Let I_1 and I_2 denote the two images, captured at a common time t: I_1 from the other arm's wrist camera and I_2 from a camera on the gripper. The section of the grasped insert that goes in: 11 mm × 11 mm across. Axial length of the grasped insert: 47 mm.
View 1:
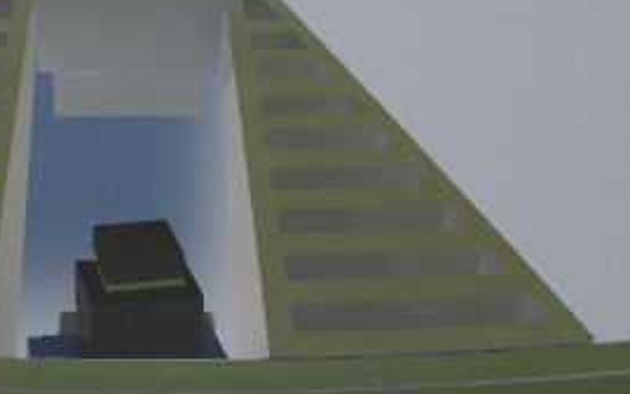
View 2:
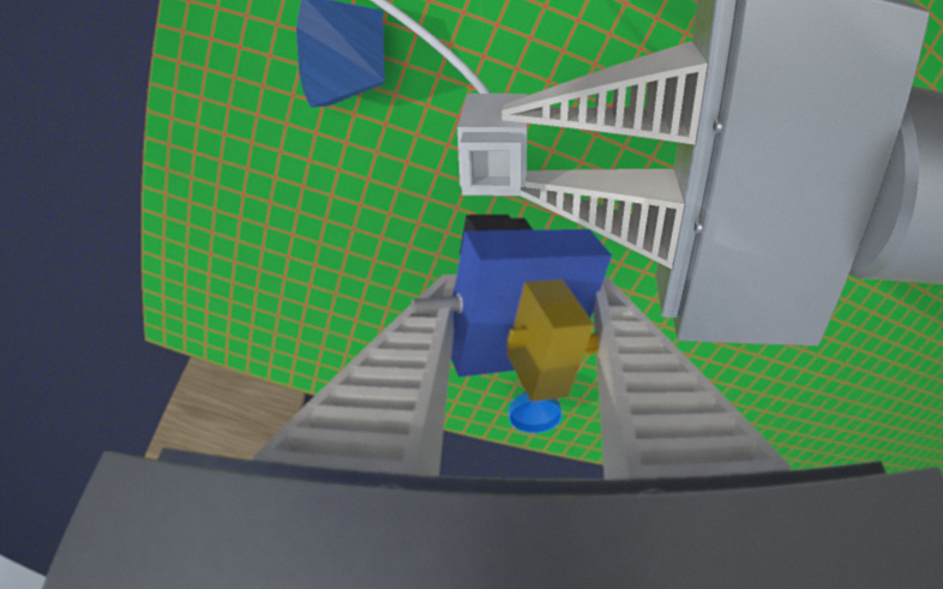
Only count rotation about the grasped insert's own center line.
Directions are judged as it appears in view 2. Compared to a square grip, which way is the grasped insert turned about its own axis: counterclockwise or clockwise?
Clockwise

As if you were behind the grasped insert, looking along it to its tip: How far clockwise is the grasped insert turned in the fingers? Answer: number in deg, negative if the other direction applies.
12

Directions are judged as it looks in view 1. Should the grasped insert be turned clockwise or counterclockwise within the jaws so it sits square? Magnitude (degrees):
Clockwise, 12°

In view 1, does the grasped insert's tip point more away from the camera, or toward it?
Toward

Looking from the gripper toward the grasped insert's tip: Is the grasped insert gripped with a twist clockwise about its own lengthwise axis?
Yes
